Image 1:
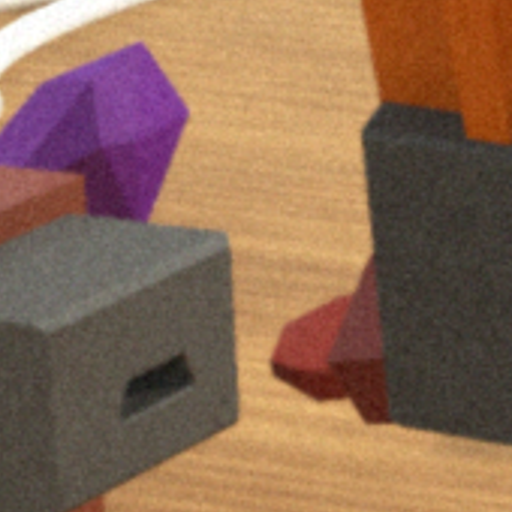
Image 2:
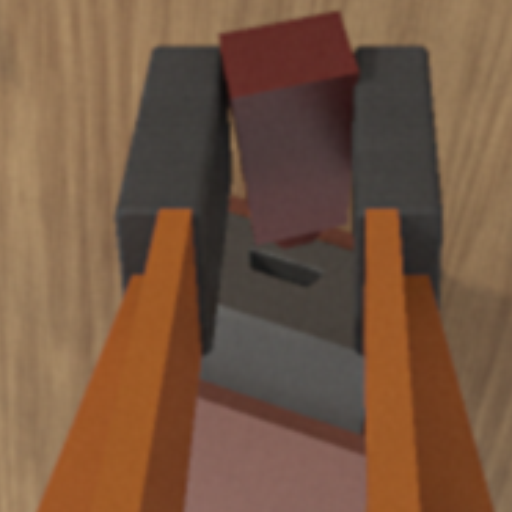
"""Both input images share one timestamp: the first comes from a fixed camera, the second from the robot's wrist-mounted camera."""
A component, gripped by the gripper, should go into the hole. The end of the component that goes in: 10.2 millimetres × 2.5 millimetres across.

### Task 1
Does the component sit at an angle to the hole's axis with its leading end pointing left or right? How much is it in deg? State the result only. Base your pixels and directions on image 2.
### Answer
right, 5°
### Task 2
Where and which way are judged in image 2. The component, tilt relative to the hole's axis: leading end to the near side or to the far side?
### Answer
far side
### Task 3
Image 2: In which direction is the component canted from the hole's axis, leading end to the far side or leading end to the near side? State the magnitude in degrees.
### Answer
far side, 10°
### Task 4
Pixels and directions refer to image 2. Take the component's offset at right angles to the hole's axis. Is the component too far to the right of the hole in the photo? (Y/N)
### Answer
Y
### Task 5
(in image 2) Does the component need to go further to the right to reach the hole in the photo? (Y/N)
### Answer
N
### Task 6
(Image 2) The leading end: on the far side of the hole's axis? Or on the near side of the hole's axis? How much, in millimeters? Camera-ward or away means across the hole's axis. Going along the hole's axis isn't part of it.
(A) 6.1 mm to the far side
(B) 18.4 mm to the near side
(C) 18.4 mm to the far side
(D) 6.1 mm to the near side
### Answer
D
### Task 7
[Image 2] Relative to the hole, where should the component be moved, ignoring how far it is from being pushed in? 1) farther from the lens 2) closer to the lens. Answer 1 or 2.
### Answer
1
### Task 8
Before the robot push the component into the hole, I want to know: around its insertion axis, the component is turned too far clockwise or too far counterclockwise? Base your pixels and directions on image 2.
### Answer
Too far counterclockwise
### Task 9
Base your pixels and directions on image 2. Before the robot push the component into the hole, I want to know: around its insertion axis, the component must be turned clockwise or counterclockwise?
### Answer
Clockwise
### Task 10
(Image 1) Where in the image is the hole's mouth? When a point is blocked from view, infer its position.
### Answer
[157, 386]
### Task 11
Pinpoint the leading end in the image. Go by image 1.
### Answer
[280, 347]
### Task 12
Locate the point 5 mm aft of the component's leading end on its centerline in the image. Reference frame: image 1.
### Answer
[336, 342]
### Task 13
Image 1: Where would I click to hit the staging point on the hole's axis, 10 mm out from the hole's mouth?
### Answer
[265, 400]
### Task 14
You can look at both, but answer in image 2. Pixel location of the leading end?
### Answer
[297, 241]
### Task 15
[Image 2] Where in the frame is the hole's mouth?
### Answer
[283, 268]
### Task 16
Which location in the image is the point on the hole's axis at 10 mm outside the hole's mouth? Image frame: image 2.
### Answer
[287, 220]
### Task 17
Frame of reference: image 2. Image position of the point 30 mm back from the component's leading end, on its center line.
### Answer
[290, 103]
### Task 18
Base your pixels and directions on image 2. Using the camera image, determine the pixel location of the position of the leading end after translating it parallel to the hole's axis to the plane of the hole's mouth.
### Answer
[290, 308]
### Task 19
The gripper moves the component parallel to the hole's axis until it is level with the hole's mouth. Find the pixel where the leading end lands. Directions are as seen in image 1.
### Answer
[132, 329]
